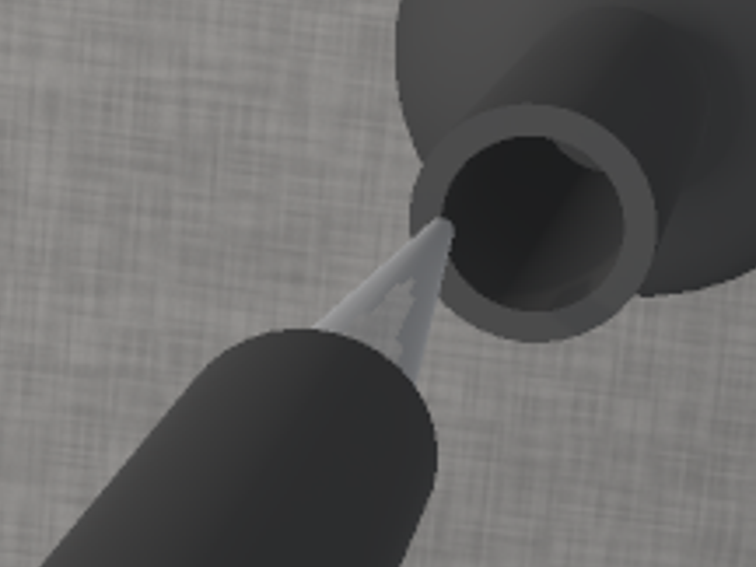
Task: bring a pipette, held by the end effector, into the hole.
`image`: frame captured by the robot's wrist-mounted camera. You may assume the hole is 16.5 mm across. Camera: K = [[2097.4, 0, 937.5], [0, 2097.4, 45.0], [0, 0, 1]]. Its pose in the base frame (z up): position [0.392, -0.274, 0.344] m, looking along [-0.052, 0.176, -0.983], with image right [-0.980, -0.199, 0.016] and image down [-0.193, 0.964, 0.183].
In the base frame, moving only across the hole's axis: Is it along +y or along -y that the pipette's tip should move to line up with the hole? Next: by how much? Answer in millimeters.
1 mm -y
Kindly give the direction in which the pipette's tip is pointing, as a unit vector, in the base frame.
[0.05, 0.01, -1.00]
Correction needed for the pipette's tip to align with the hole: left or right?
Right
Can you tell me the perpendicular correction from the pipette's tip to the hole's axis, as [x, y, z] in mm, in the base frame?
[-7.7, -1.5, 0.0]
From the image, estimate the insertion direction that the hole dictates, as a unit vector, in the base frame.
[0.00, 0.00, -1.00]
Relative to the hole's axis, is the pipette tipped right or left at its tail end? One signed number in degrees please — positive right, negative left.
3.1
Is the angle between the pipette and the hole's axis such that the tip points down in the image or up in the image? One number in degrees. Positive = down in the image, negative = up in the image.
0.0
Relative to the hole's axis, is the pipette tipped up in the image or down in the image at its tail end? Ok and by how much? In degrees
0.0 degrees
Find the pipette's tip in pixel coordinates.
[440, 230]
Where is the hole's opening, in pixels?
[533, 224]
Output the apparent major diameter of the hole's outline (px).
184
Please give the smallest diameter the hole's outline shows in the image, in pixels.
174
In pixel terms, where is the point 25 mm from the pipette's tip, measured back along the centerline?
[388, 316]
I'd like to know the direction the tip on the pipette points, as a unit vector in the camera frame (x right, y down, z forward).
[-0.07, -0.18, 0.98]
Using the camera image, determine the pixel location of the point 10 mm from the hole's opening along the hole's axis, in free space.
[512, 255]
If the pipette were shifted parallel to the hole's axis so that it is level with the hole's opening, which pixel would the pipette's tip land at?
[446, 223]
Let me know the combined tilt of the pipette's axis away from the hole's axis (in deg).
3.1
